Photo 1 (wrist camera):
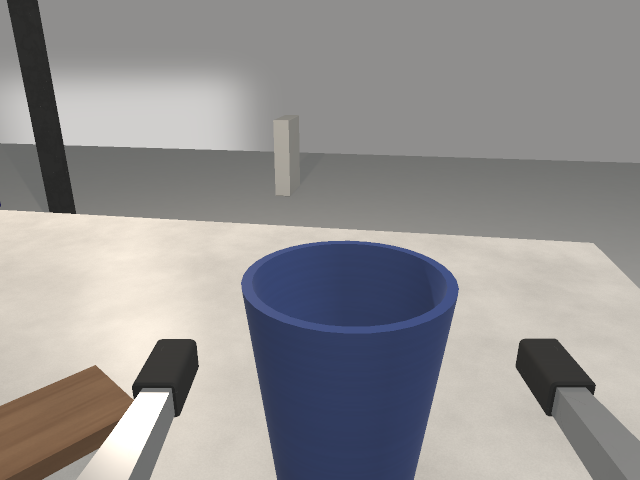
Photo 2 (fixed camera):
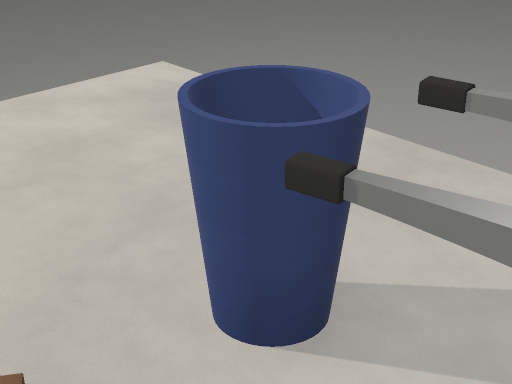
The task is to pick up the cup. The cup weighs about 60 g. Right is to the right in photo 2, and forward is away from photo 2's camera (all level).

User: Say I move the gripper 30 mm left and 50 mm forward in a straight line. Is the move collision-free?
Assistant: No.
